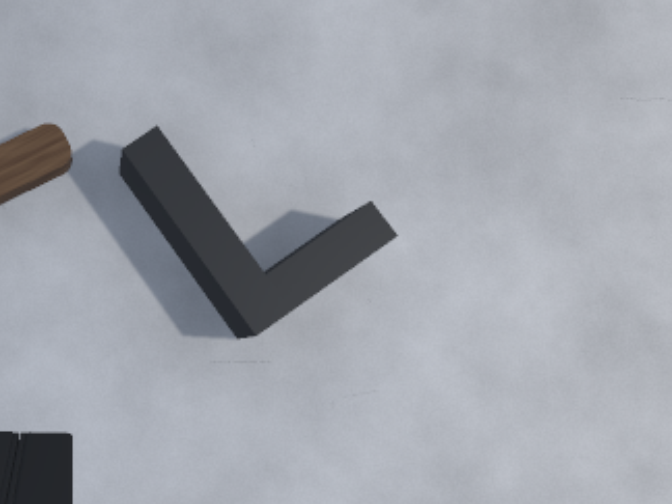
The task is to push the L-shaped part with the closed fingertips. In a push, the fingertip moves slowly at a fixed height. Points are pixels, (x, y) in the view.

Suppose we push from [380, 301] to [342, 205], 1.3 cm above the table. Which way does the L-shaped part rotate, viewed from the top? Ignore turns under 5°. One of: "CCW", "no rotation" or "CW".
CCW
